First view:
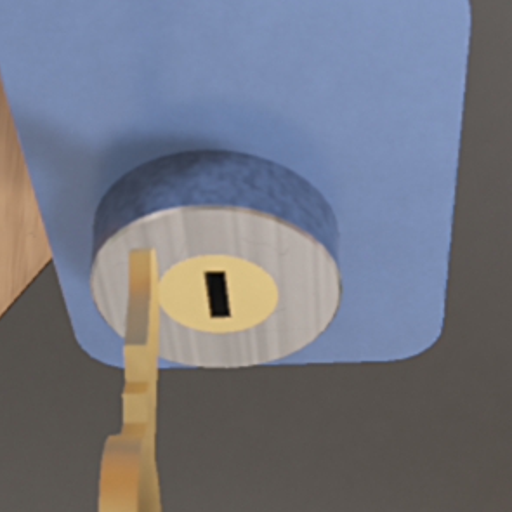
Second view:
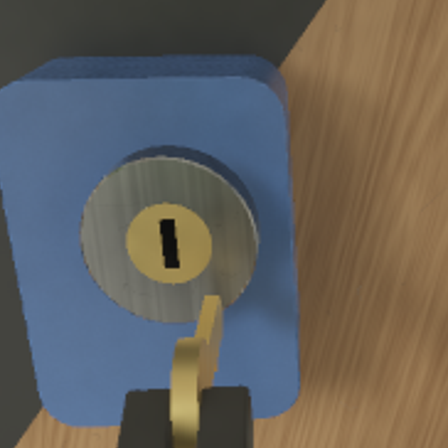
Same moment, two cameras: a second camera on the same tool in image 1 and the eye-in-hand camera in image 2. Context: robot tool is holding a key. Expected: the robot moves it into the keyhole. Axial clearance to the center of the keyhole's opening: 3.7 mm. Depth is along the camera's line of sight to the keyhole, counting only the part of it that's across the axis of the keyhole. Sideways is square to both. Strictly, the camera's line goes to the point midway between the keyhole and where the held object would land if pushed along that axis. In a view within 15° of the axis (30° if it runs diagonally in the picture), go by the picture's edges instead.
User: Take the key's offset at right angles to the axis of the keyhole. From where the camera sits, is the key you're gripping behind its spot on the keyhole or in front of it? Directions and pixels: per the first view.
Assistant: In front
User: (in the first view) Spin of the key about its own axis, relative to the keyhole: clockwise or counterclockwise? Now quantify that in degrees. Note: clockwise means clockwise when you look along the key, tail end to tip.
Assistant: clockwise, 1°
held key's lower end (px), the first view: (144, 255)
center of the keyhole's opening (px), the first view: (217, 294)
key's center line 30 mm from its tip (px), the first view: (135, 476)
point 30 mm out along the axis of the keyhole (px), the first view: (216, 501)
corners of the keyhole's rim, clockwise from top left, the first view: (203, 270), (225, 270), (231, 317), (210, 318)
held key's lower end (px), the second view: (215, 312)
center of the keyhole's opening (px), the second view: (169, 244)
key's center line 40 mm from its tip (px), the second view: (192, 418)
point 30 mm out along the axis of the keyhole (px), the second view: (144, 306)
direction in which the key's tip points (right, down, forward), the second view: [-0.11, -0.42, 0.90]
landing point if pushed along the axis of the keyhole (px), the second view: (217, 304)
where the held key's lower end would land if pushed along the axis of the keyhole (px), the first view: (145, 231)
